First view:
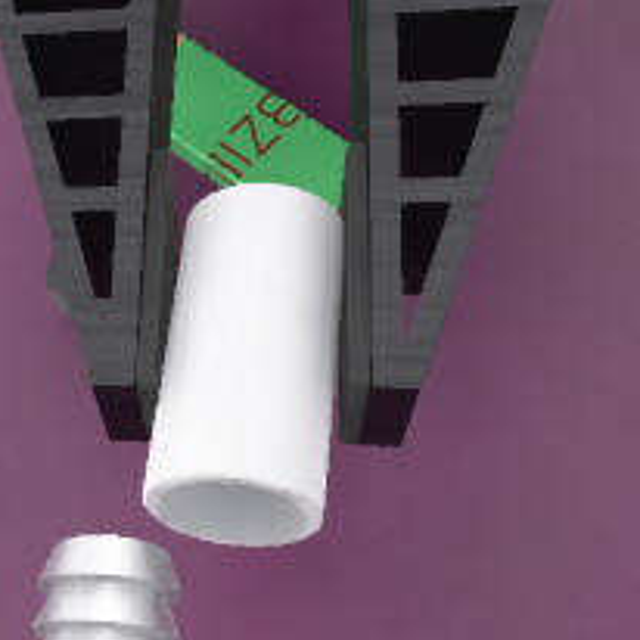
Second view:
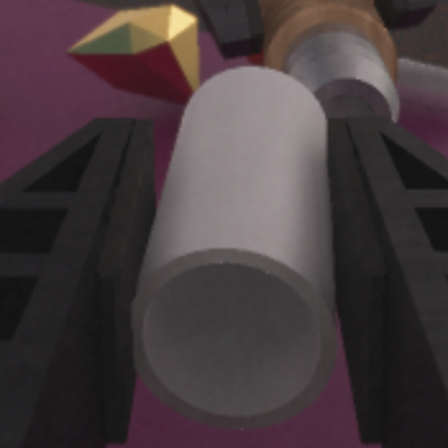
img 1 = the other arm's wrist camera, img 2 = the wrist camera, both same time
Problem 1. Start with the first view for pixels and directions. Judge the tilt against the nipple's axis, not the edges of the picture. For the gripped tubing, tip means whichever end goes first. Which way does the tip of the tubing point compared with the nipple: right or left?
Left

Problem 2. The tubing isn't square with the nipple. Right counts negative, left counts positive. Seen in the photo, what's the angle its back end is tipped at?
-5°

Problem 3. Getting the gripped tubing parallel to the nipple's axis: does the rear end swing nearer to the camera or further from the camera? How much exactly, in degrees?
4 degrees nearer

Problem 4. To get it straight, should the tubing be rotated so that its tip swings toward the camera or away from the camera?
Away from the camera

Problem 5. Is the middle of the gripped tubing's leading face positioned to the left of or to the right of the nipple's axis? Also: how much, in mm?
11.4 mm right

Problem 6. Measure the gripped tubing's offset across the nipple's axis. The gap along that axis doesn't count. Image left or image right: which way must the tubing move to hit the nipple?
Image left

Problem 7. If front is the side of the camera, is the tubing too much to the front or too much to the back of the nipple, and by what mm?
Too much to the front, 1.5 mm.

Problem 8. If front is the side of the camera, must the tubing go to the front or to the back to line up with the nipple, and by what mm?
To the back, 1.5 mm.
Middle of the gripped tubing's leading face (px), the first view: (230, 513)
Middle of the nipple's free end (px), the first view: (111, 552)
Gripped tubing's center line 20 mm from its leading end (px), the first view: (251, 339)
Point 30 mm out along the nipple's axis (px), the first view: (131, 287)
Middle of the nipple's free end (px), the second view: (346, 121)
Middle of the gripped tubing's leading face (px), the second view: (254, 133)
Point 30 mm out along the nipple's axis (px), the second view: (387, 262)
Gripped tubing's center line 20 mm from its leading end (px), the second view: (242, 238)
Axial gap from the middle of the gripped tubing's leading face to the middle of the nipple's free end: 4.3 mm
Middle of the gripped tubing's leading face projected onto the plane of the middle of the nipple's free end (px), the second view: (253, 118)
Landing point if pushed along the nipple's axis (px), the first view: (229, 555)
